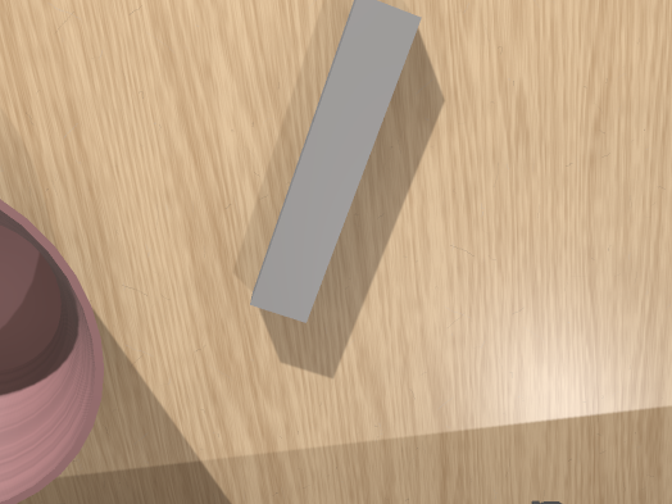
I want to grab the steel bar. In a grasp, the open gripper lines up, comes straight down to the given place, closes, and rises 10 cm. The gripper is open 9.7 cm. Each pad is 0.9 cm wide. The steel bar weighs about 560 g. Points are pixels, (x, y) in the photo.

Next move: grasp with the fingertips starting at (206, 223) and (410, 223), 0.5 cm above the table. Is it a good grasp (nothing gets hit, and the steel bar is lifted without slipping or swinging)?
No.
